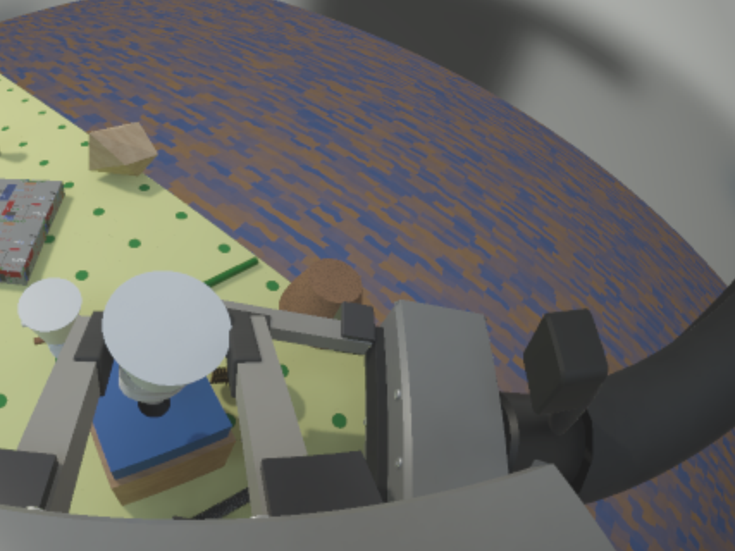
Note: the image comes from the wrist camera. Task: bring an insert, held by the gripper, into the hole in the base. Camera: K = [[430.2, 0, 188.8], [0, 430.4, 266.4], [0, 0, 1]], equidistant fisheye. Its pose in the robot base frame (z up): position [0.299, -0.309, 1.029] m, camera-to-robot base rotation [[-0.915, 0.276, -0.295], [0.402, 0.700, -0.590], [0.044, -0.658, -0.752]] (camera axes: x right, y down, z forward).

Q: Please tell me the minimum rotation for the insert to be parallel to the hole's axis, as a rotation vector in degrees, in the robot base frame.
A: [7, 4, 0]
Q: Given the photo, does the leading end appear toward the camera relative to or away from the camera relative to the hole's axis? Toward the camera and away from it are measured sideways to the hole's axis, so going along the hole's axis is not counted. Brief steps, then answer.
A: Leading end at (151, 388), hole at (154, 402)
Gap along the axis ≈ 25.1 mm
Pushed straight in, it lands at (153, 409)
Its miss has a component of 7.2 px toward the camera
Scale that way ≈ 1.87 px/mm
Offset = 7.2 / 1.87 = 3.9 mm
=> Toward
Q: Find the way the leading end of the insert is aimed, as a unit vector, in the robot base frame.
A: [0.07, -0.13, -0.99]
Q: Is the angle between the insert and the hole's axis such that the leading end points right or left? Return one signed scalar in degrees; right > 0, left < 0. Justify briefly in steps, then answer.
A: Leading end at (151, 388)
50 mm back along its center line: (164, 337)
If it were straight, that would be at (147, 325)
The difference has a component of 15.9 px right
At about 3.0 px/mm, that's 15.9 / 3.0 = 5.3 mm
Its top leans asin(5.3 / 50) = 6° that way, so its leading end points left
=> -6
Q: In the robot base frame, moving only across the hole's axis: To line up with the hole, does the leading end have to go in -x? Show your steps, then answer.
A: Move right ≈ 0.5 mm, along [-0.95, 0.30, 0.00]
Move away from the camera ≈ 3.8 mm, along [-0.30, -0.95, 0.00]
x: 0.5 × -0.95 + 3.8 × -0.3 = -1.6 mm
=> Yes
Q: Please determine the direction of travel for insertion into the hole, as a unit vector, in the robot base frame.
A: [0.00, 0.00, -1.00]
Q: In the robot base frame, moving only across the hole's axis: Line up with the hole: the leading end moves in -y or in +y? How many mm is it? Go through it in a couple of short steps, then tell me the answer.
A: Move right ≈ 0.5 mm, along [-0.95, 0.30, 0.00]
Move away from the camera ≈ 3.8 mm, along [-0.30, -0.95, 0.00]
y: 0.5 × 0.3 + 3.8 × -0.95 = -3.5 mm
=> -y, 3.5 mm
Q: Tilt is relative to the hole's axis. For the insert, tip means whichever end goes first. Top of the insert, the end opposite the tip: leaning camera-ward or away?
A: Camera-ward
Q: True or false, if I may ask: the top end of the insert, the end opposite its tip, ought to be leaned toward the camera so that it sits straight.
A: False
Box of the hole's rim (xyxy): [137, 387, 170, 417]
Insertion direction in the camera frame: [-0.04, 0.66, 0.75]
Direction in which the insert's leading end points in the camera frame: [-0.16, 0.58, 0.80]
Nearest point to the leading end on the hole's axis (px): (152, 380)
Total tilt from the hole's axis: 8°
